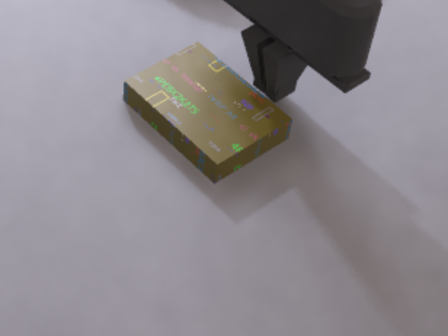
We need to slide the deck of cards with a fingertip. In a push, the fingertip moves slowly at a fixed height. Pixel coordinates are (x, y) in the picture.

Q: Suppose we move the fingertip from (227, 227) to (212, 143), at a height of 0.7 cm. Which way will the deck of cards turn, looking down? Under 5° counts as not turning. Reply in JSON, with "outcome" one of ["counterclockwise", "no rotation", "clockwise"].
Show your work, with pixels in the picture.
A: In the picture, it goes mostly up.
The center of mass is at (205, 109).
The push's line passes through the center of mass.
Pushing up, through the center of mass, slides it with almost no turn.
Answer: {"outcome": "no rotation"}
